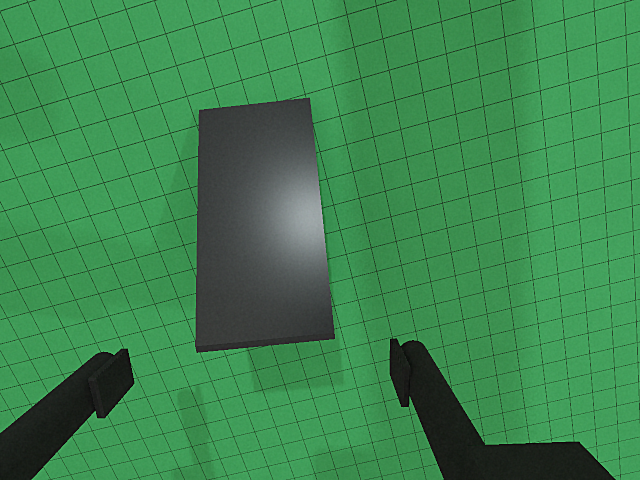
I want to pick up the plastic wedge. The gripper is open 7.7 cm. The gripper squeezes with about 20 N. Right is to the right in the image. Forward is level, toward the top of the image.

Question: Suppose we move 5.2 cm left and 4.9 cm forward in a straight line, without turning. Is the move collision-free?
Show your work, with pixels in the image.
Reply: Path of the gripper's tip: (260, 360) to (54, 197)
Height above the table: 3.4 cm to 3.4 cm
After 2.4 cm, a finger hits the plastic wedge at (334, 333).
Answer: No.
